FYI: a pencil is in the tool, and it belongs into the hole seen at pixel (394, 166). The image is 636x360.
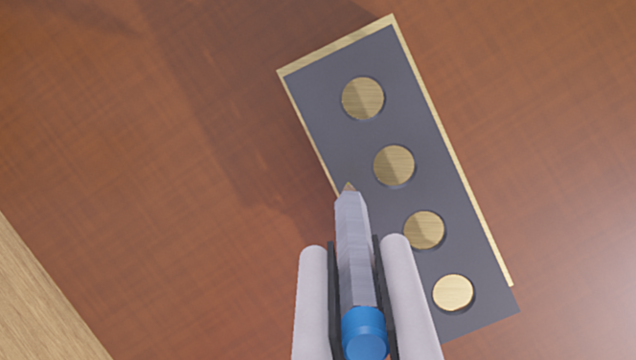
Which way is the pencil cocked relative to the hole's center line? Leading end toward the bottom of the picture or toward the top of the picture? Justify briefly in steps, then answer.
Leading end at [348, 183]
50 mm back along its center line: [355, 255]
If it were straight, that would be at [346, 222]
The difference has a component of 34.3 px toward the bottom of the picture
At about 3.79 px/mm, that's 34.3 / 3.79 = 9.1 mm
Its rear end leans asin(9.1 / 50) = 10° that way, so its leading end points toward the top of the picture
So: Up

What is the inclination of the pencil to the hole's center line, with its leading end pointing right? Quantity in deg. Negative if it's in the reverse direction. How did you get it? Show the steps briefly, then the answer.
Leading end at [348, 183]
50 mm back along its center line: [355, 255]
If it were straight, that would be at [346, 222]
The difference has a component of 9.4 px right
At about 3.94 px/mm, that's 9.4 / 3.94 = 2.4 mm
Its rear end leans asin(2.4 / 50) = 3° that way, so its leading end points left
So: -3

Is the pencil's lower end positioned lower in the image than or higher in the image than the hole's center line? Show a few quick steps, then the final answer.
Leading end at [348, 183], hole at [394, 166]
Gap along the axis ≈ 12.9 mm
Pushed straight in, it lands at [348, 176]
Its miss has a component of 10.7 px toward the bottom of the picture
Scale that way ≈ 2.74 px/mm
Offset = 10.7 / 2.74 = 3.9 mm
So: Lower

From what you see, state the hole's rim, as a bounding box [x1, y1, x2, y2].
[373, 146, 414, 186]

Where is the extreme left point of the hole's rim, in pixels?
[373, 166]
